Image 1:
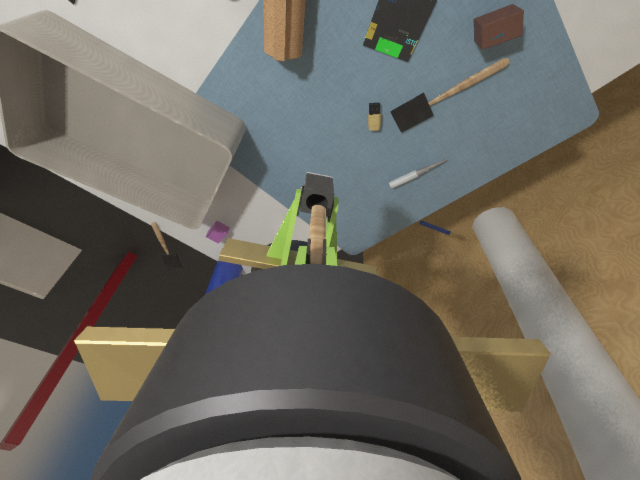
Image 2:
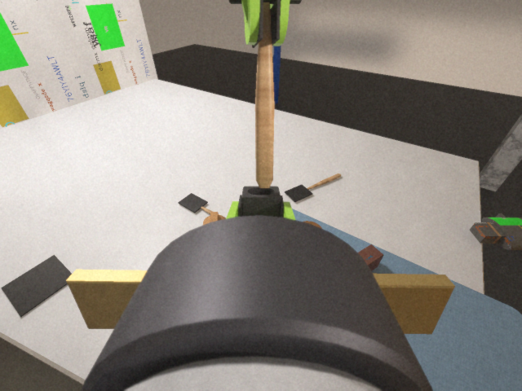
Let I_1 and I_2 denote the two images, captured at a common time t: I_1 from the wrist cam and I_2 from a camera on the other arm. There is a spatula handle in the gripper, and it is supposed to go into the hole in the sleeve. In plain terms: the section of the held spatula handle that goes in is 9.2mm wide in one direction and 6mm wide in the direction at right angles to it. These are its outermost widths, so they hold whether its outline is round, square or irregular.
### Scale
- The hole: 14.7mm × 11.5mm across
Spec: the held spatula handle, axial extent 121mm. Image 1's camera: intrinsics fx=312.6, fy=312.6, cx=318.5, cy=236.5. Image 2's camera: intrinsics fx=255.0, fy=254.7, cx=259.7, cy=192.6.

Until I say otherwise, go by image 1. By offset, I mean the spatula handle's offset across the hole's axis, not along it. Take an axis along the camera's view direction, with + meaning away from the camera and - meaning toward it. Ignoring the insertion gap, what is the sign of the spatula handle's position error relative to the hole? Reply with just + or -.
+
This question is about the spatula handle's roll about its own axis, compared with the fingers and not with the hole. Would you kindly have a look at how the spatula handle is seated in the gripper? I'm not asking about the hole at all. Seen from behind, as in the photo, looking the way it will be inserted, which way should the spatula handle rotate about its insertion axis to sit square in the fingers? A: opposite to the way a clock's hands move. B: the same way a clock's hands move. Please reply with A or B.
A
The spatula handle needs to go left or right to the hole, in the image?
Left
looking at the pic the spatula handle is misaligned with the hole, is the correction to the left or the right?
to the left
